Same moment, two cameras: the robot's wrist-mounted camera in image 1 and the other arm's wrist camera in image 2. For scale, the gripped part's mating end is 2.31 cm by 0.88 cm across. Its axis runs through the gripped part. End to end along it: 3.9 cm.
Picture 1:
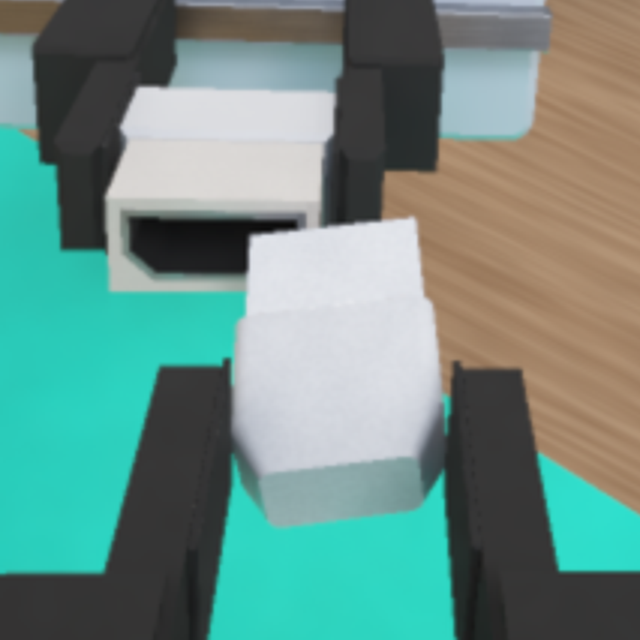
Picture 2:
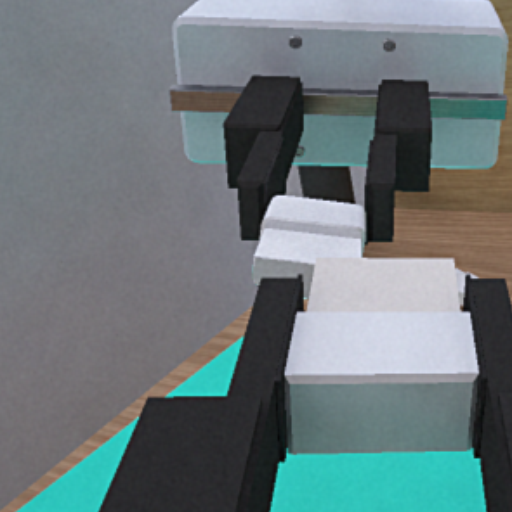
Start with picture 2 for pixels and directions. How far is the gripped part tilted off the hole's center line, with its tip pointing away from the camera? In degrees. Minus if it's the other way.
-12.7
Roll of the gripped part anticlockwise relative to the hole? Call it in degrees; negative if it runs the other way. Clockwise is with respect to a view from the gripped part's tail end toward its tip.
+8.0
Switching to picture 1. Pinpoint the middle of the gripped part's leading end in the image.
(336, 248)
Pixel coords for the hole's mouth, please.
(214, 246)
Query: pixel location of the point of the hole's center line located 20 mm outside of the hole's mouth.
(195, 331)
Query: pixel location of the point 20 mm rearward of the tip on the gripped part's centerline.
(339, 359)
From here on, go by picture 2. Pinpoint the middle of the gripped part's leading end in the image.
(305, 280)
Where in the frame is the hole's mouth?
(384, 286)
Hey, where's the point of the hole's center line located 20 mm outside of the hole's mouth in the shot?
(386, 234)
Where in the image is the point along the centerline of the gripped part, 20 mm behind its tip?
(312, 245)
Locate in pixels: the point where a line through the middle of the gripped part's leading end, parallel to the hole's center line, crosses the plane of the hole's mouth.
(304, 284)
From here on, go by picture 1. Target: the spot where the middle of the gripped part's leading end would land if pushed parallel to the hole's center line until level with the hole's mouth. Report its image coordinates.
(336, 243)
